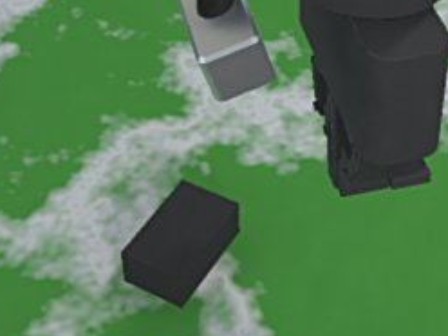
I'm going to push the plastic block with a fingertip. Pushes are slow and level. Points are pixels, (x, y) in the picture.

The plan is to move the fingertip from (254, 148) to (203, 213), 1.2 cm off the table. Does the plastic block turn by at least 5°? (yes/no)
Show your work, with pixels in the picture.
In the picture, it goes mostly down.
The center of mass is at (182, 241).
The push's line passes through the center of mass.
Pushing down, through the center of mass, slides it with almost no turn.
Answer: no
